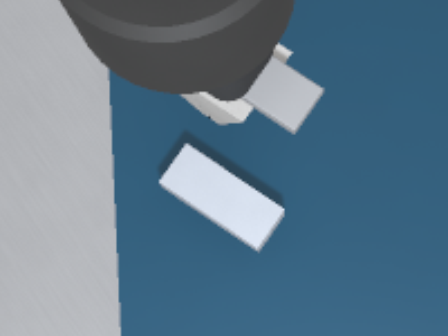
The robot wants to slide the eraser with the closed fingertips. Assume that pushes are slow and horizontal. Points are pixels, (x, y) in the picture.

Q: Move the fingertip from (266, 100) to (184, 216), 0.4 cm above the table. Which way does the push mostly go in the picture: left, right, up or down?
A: down

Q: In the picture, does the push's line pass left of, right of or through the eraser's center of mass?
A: Left of it

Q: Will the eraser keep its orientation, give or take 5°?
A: No.
